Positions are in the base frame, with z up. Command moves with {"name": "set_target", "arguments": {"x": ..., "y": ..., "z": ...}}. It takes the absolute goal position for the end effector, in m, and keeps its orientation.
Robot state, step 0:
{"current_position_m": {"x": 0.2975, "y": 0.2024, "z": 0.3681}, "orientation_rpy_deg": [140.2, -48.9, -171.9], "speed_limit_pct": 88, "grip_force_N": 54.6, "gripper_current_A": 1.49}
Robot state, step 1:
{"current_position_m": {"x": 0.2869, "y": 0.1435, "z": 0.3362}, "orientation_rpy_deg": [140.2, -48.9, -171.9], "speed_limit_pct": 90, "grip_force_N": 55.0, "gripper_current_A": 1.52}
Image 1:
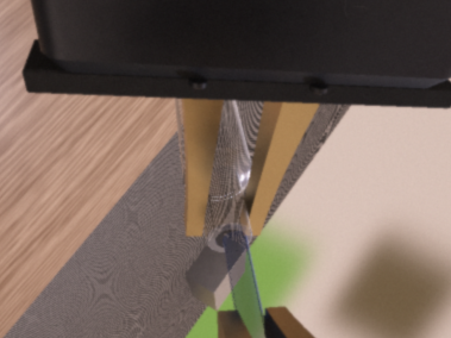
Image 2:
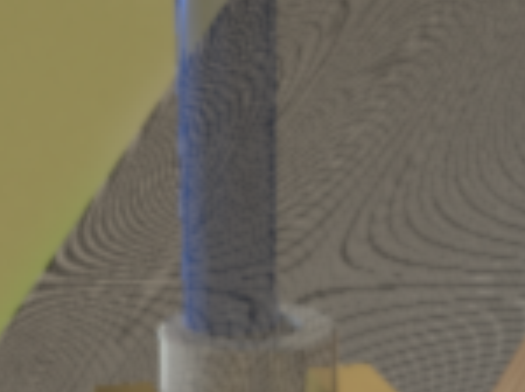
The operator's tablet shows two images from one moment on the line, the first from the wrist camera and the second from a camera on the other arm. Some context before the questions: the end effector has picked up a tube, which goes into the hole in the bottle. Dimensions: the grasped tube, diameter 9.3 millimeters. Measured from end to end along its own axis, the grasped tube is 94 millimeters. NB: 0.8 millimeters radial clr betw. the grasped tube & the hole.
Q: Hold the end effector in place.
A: {"name": "set_target", "arguments": {"x": 0.2869, "y": 0.1435, "z": 0.3362}}
